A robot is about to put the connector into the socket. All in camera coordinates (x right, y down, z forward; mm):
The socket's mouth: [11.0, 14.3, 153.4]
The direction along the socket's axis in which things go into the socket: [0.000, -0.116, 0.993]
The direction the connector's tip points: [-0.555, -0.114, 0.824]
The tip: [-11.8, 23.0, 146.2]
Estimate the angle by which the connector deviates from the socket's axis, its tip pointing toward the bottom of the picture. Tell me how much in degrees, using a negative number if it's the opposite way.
-1
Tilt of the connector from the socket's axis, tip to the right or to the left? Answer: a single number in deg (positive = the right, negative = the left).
-34
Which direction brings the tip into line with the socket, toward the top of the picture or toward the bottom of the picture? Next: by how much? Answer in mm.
up, 7.8 mm
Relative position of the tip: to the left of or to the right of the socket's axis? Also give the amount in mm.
left, 22.8 mm
